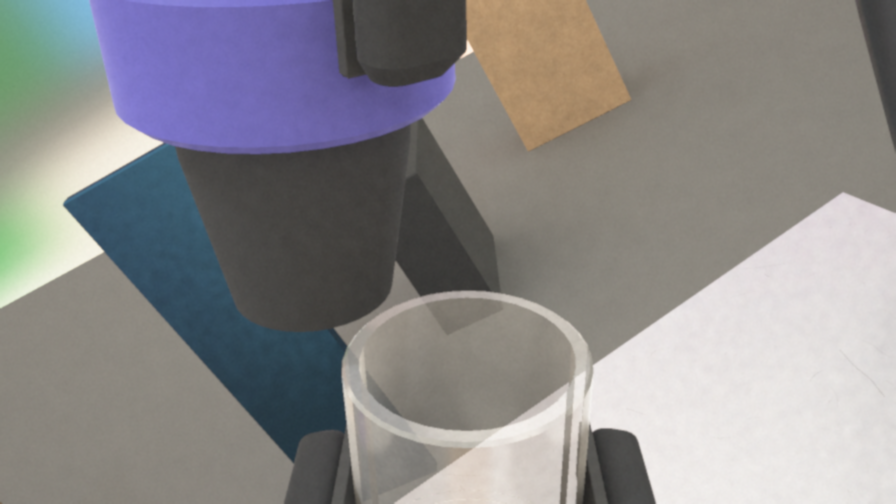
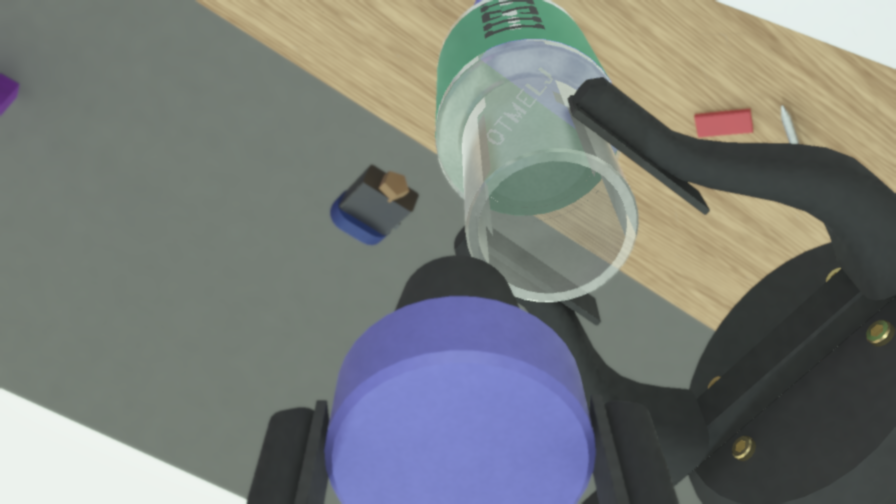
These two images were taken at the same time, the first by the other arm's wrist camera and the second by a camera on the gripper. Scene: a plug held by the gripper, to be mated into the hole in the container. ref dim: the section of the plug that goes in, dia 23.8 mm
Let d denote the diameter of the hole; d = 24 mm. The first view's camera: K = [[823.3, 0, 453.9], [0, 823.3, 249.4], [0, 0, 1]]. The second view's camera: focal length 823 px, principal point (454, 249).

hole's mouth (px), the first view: (467, 356)
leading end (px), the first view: (314, 286)
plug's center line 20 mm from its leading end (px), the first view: (294, 121)
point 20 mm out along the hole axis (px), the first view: (465, 195)
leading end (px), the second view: (456, 303)
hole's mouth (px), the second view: (552, 230)
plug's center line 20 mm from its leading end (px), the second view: (458, 381)
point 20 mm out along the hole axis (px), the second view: (568, 296)
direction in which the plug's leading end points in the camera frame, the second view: [-0.01, -0.48, 0.88]
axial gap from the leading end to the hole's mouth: 5.6 mm
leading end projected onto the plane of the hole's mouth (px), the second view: (456, 285)
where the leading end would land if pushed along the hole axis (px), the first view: (318, 325)

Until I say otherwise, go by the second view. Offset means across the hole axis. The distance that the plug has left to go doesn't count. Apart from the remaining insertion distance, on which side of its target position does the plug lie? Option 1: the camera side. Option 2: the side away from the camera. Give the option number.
2

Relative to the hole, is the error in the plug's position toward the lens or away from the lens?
Away from the lens

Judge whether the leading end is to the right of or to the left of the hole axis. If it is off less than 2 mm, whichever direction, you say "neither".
left
